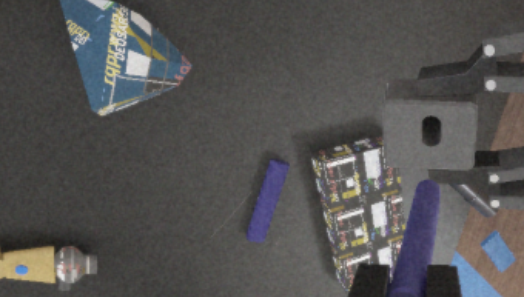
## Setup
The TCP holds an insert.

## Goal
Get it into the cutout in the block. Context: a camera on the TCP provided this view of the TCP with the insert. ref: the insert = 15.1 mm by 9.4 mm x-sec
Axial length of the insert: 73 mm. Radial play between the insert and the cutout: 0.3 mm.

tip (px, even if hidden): (428, 196)
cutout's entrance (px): (431, 131)
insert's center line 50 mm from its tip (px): (414, 265)
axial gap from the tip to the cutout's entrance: 60 mm
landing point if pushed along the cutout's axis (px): (431, 135)
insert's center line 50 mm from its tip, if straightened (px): (424, 278)
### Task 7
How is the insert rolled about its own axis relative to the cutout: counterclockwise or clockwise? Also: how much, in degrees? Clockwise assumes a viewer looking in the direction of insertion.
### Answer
0 degrees
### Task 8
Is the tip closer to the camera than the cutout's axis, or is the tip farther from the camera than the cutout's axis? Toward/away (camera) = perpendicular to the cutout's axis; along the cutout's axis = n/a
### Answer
farther
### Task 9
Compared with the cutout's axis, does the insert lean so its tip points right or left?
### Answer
right
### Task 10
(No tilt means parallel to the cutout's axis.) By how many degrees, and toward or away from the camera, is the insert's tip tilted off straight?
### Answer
5 degrees, away from the camera.
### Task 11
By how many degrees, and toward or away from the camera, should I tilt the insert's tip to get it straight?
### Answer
5 degrees, toward the camera.
